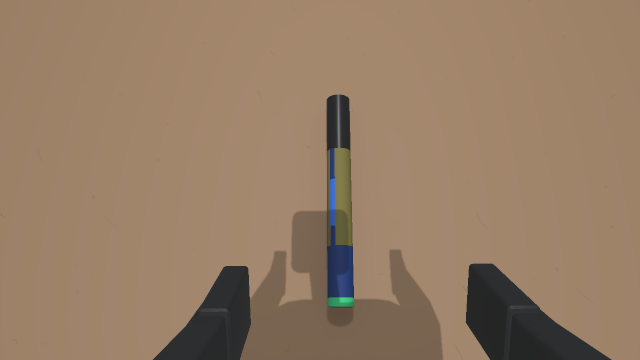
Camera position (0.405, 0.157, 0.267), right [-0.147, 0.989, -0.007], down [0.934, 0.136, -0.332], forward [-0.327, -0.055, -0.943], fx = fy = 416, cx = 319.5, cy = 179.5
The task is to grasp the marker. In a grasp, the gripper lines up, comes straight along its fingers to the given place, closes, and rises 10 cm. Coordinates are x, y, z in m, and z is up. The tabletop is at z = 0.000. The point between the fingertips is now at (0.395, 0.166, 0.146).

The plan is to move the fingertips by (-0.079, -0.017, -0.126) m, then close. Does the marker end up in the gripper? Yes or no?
No

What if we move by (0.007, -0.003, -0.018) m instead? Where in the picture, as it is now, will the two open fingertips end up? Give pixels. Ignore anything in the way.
(244, 319) and (436, 317)
